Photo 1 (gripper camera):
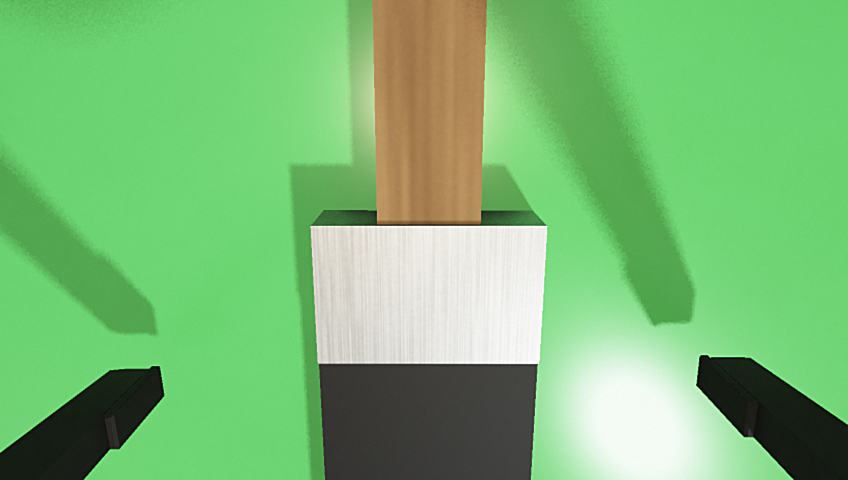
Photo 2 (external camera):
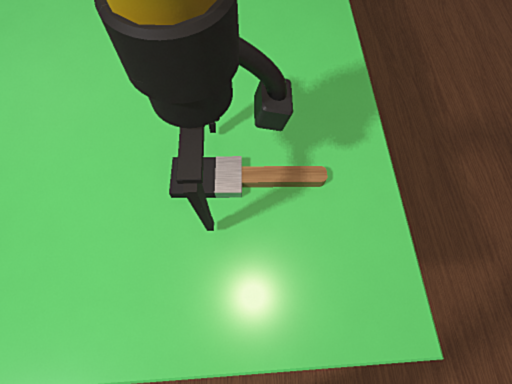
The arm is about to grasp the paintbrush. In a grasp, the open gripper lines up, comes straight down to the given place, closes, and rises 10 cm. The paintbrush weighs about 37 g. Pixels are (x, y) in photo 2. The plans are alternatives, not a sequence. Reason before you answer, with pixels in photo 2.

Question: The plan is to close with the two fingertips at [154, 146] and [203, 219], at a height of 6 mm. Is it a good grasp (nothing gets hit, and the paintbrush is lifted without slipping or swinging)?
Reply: Way in: clear.
The fingers overlap it by 6 mm from their tips.
They meet a corner or a slope.
That's too steep for friction to hold.
Answer: No.

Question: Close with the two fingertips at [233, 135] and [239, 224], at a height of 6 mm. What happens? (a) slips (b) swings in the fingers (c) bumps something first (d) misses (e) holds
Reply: Way in: clear.
The fingers overlap it by 7 mm from their tips.
Width at the pads: 40 mm
Once gripped, the pads press on it about 5° from head-on.
Weight: about 37 g
Center of mass: [237, 176], 1 mm horizontally from the middle of where it's gripped
The pads can hold that.
Answer: e

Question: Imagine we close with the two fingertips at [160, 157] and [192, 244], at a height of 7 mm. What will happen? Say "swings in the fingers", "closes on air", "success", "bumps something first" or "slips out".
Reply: Way in: clear.
The fingers overlap it by 5 mm from their tips.
They meet a corner or a slope.
That's too steep for friction to hold.
Answer: slips out
